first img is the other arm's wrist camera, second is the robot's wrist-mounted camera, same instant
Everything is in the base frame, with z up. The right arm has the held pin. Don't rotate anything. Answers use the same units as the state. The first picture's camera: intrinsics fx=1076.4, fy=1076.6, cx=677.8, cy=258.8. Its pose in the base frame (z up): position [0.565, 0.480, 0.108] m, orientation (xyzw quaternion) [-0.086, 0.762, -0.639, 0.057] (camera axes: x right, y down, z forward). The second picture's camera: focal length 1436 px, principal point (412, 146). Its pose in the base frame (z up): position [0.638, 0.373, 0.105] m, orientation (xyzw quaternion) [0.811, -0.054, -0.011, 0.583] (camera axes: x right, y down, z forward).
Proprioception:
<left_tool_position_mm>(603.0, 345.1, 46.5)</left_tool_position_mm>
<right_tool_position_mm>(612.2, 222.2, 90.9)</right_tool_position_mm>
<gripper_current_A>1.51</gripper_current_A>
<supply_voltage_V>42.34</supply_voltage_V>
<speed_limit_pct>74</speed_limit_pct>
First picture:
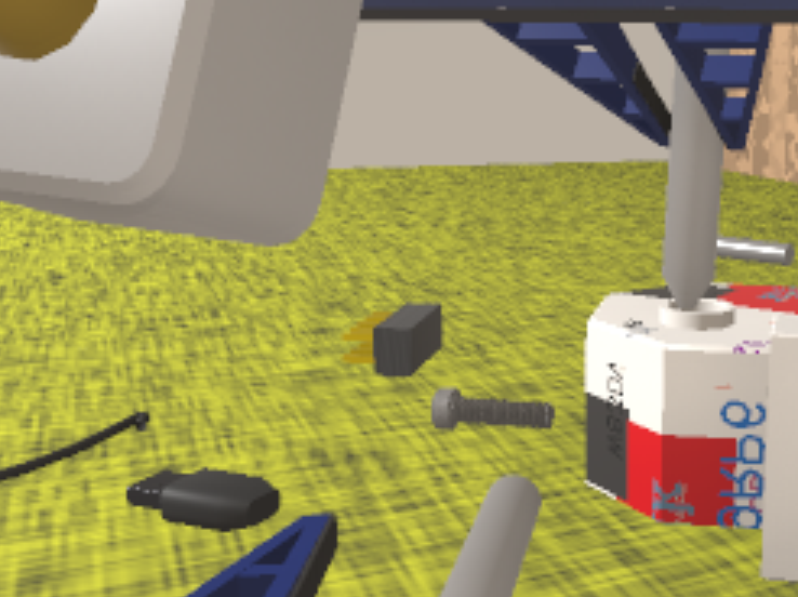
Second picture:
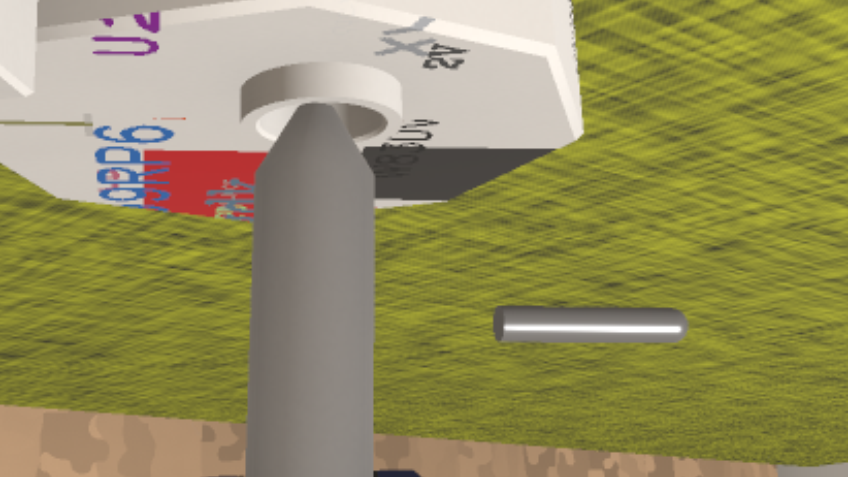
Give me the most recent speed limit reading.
74%
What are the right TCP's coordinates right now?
(612.2, 222.2, 90.9)
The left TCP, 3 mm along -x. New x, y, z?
(600.0, 345.1, 46.5)
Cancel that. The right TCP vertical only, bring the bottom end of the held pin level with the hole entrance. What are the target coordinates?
(612.2, 222.2, 89.2)
